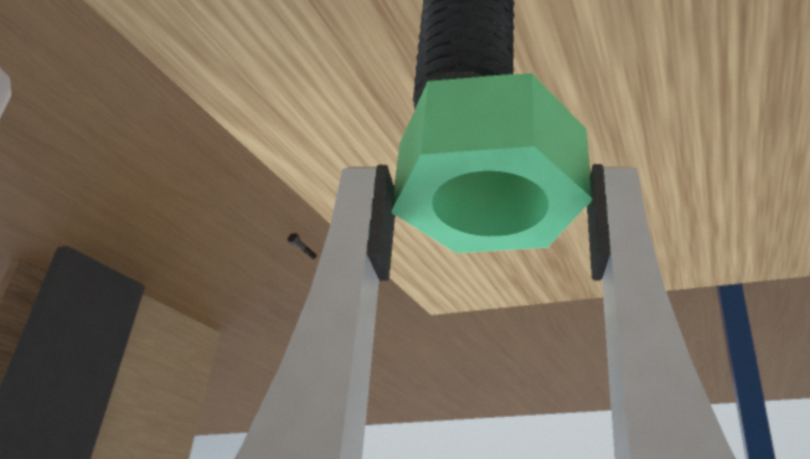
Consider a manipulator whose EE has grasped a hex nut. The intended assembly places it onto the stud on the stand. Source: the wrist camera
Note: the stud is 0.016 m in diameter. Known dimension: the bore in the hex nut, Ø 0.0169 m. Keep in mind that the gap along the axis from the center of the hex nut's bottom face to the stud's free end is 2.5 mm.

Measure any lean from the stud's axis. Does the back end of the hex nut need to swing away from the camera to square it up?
Yes
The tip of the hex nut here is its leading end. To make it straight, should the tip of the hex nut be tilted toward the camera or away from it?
The tip should be tilted 4° toward the camera.
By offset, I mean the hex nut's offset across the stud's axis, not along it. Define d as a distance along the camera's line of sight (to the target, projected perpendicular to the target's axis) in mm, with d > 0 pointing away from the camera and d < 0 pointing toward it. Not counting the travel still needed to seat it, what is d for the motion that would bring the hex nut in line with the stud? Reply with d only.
-2.7
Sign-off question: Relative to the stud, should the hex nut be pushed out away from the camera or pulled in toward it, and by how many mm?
In toward the camera, 2.7 mm
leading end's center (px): [491, 134]
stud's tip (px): [463, 109]
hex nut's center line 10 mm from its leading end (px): [490, 185]
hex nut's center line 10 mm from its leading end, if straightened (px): [490, 188]
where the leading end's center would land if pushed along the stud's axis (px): [492, 121]
